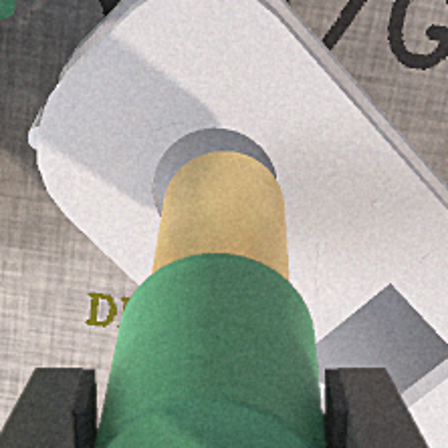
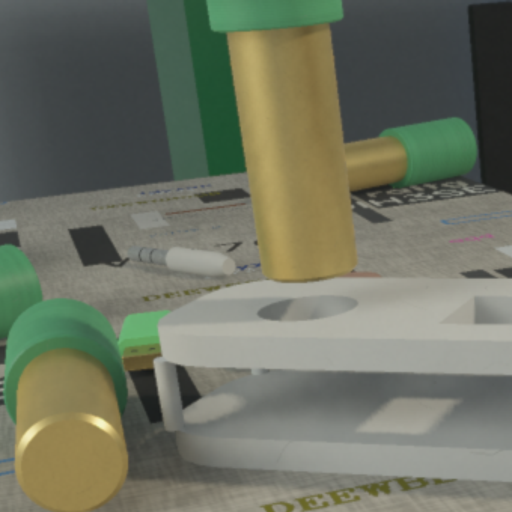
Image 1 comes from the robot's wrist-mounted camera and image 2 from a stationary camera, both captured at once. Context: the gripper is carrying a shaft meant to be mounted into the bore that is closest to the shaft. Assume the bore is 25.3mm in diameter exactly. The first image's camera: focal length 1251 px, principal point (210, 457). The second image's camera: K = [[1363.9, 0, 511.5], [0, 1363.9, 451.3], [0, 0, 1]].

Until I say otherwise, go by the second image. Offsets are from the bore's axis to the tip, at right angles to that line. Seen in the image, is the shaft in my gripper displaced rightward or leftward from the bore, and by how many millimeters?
Rightward, 1.9 mm
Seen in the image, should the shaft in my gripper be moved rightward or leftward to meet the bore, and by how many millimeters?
Leftward, 1.9 mm
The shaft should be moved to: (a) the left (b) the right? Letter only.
a
